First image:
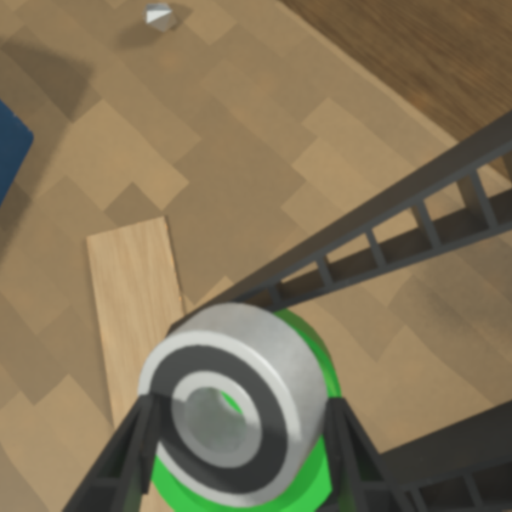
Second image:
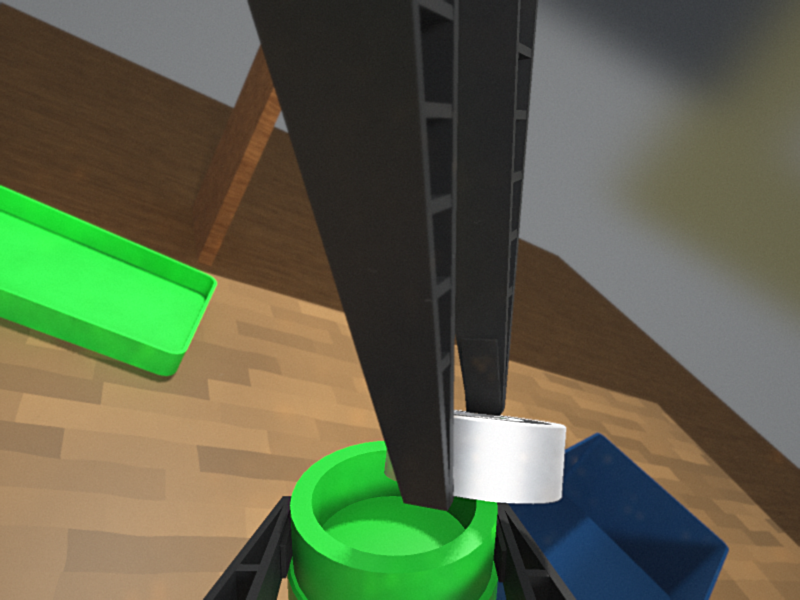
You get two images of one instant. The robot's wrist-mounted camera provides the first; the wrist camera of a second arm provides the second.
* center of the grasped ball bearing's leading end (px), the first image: (246, 385)
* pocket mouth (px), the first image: (244, 442)
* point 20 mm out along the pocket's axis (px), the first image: (244, 492)
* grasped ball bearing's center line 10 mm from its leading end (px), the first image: (225, 408)
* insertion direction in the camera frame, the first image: [-0.01, -0.10, 0.99]
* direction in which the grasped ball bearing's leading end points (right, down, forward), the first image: [0.43, -0.17, 0.89]
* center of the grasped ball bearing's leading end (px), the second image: (470, 482)
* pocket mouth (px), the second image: (394, 495)
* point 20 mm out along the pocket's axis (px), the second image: (395, 421)
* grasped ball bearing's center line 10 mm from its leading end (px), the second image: (475, 436)
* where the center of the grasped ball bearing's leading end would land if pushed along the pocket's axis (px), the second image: (468, 518)
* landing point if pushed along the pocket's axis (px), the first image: (246, 368)
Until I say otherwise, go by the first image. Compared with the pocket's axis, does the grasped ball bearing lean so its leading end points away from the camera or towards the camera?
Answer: towards
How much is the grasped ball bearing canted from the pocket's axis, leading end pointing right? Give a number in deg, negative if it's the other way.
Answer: +26
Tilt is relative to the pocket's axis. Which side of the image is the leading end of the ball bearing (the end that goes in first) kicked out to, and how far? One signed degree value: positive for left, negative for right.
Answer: -26°
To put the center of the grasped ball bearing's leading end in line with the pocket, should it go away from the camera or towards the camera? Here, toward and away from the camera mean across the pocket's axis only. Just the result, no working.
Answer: away
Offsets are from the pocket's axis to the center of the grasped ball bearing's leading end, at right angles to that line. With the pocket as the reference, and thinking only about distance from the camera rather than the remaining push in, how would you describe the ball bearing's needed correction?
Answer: Further from the camera
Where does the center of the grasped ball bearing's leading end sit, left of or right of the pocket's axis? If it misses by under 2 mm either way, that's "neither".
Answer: neither
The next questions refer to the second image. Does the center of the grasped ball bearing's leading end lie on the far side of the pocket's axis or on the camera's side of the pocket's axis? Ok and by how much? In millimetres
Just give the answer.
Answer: 6 mm to the camera's side
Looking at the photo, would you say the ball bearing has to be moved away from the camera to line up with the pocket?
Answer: Yes
